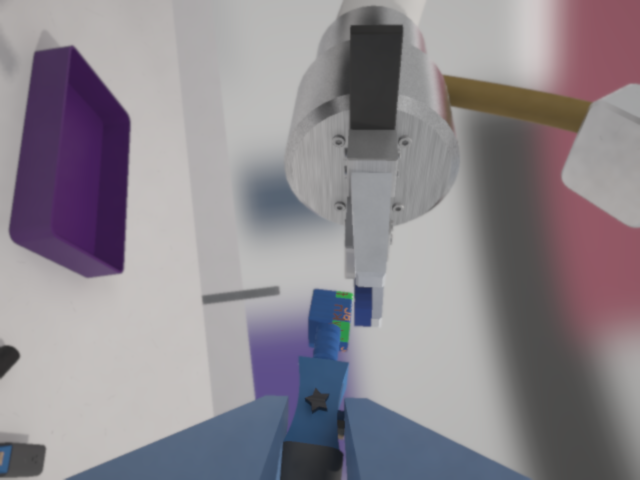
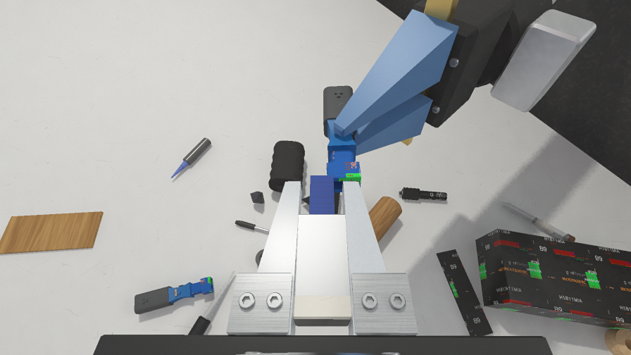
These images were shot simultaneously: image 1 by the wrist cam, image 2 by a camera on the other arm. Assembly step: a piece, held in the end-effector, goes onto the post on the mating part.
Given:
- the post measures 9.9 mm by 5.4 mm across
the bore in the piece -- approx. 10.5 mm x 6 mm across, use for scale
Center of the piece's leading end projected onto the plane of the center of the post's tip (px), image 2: (344, 190)
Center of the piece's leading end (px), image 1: (332, 305)
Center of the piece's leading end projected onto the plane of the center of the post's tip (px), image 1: (333, 297)
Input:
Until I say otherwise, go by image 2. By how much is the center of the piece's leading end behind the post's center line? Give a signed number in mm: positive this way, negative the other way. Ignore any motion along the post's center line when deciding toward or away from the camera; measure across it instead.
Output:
+9.3
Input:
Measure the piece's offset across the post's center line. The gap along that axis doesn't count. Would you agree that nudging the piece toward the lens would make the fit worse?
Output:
No
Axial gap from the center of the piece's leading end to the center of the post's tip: 3.0 mm
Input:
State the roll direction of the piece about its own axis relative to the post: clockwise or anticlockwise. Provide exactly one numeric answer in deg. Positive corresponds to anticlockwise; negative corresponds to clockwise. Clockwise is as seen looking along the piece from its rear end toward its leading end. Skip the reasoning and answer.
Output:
-3
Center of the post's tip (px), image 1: (362, 318)
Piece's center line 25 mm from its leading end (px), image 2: (341, 148)
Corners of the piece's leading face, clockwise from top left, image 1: (313, 287), (353, 292), (350, 323), (313, 318)
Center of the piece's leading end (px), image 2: (343, 185)
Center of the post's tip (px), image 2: (321, 179)
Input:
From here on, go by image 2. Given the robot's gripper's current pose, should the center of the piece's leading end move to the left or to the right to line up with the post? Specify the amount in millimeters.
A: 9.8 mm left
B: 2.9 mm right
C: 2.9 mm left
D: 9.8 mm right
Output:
A
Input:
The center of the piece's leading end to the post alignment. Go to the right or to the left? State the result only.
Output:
Left
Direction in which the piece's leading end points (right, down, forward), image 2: [-0.01, 0.77, -0.64]
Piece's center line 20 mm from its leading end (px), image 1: (323, 370)
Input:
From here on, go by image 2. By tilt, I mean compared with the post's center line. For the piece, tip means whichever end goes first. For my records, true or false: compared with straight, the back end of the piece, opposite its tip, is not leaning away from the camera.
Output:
False
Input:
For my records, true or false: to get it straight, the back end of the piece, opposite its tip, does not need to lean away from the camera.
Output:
True
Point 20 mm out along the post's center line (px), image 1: (361, 379)
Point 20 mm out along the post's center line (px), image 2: (321, 145)
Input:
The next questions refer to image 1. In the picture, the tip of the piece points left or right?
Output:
right
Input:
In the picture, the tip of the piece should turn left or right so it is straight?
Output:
left
